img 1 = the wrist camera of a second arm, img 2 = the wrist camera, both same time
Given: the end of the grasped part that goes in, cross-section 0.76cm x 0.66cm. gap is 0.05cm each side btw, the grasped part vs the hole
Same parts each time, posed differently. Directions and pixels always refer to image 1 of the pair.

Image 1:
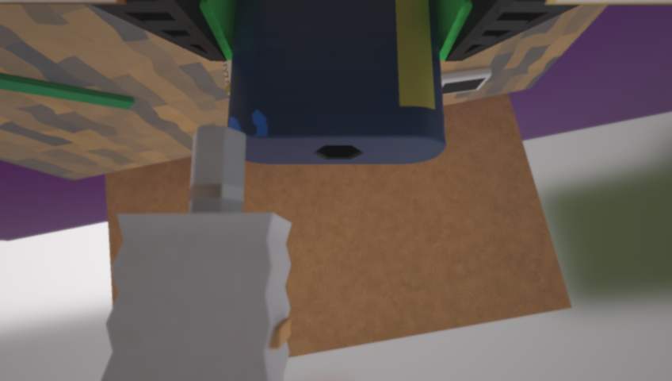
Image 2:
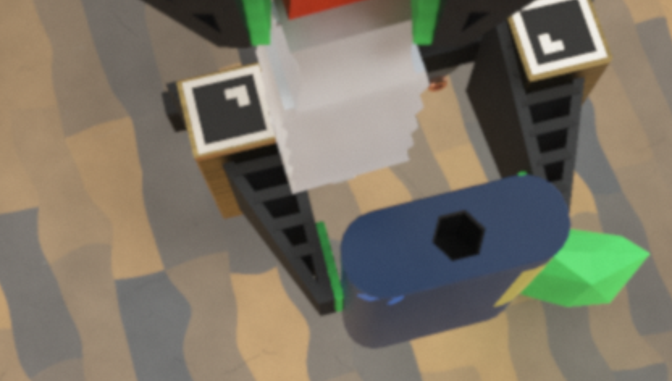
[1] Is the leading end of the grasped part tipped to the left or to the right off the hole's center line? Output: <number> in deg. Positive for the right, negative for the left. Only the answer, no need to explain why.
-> -1
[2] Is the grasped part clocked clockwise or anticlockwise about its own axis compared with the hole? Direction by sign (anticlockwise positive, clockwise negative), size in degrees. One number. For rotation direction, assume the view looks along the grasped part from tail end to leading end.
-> 2
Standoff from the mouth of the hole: 3 mm

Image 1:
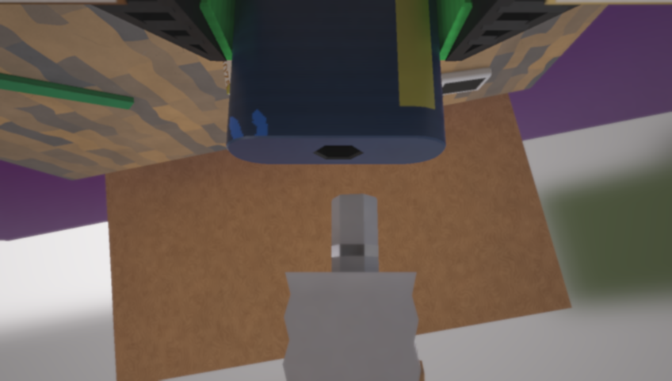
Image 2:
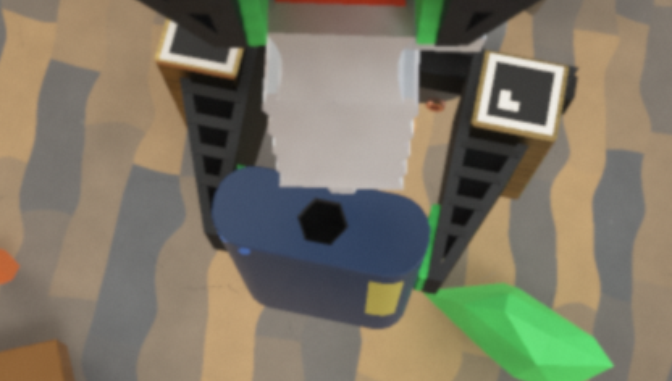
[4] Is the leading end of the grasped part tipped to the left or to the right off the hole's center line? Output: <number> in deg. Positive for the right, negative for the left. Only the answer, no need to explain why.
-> 0
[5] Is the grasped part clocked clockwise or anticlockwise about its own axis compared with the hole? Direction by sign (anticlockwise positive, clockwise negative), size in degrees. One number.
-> 10
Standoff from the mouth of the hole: 10 mm

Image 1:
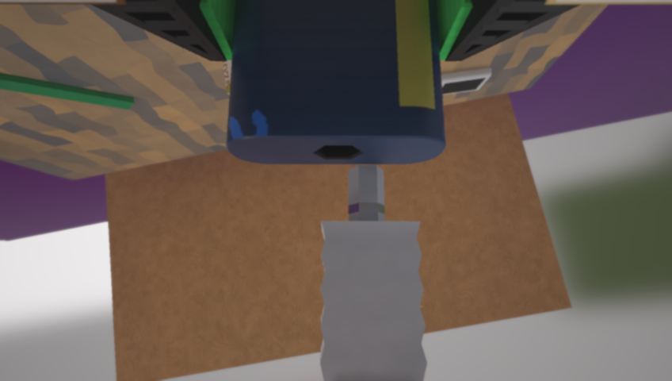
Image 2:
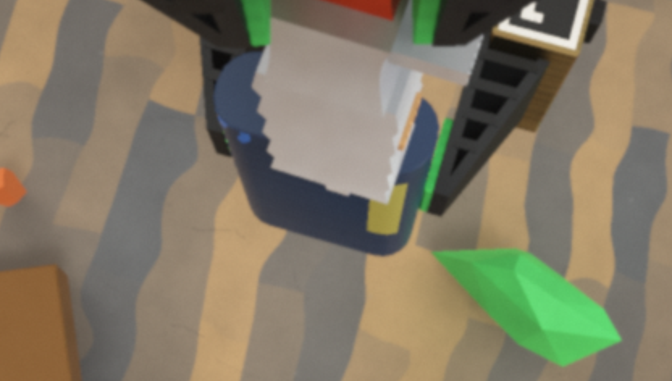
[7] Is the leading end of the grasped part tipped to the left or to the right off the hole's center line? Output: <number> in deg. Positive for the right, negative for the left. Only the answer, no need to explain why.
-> 0
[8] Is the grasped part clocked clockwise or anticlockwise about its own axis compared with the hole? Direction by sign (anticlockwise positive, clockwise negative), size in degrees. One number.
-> -2
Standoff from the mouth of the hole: 0 mm
